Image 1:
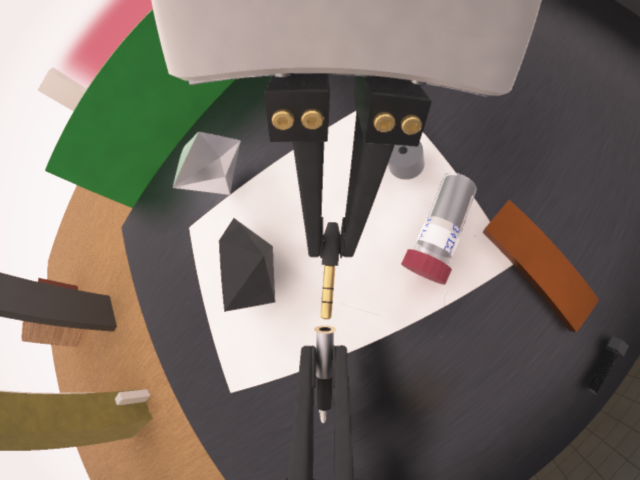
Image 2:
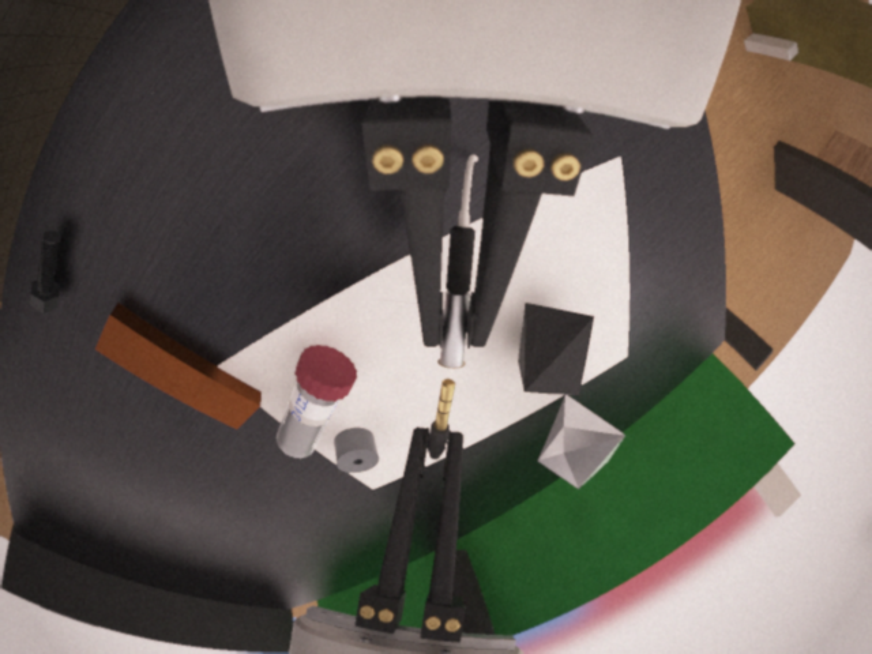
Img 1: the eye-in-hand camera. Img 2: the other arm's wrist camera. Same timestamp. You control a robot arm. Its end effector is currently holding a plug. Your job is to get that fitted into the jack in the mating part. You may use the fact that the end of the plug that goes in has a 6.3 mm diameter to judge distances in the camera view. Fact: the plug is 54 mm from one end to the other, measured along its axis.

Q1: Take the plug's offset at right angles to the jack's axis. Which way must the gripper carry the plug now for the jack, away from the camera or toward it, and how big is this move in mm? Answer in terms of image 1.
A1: Away from the camera, 3 mm.
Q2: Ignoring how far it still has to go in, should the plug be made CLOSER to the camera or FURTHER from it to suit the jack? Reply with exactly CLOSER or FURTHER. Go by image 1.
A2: FURTHER
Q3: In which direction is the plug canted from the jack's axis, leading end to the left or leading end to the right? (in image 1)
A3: left
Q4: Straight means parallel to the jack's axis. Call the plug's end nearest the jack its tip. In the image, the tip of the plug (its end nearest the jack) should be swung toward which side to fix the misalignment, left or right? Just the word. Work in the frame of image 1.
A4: right
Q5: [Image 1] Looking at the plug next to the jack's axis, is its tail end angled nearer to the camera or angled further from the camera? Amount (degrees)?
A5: 14° further
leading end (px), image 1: [325, 319]
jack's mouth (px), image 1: [325, 329]
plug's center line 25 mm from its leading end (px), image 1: [329, 274]
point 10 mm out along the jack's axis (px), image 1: [325, 313]
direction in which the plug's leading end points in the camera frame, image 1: [-0.08, 0.98, -0.19]
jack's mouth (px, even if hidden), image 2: [451, 362]
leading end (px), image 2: [448, 381]
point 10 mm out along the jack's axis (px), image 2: [449, 383]
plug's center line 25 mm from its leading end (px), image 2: [441, 419]
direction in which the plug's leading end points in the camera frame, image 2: [0.12, -0.83, -0.55]
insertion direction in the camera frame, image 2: [0.07, -0.95, -0.32]
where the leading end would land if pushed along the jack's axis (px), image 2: [450, 365]
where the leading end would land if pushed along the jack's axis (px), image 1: [325, 331]
